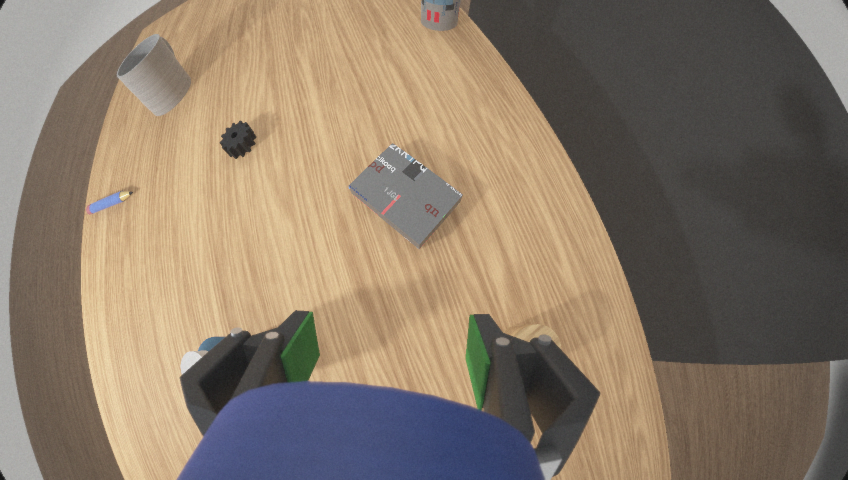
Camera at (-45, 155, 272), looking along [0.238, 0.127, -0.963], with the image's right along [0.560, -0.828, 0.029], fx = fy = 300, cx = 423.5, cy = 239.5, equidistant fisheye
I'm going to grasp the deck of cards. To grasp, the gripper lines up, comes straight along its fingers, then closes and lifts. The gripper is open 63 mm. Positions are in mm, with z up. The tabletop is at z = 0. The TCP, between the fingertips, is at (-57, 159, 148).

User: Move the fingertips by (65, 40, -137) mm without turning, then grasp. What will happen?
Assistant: It slips out as the fingers close.

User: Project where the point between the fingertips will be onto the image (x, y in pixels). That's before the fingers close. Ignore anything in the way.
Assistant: (408, 243)

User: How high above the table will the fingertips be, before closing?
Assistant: 11 mm
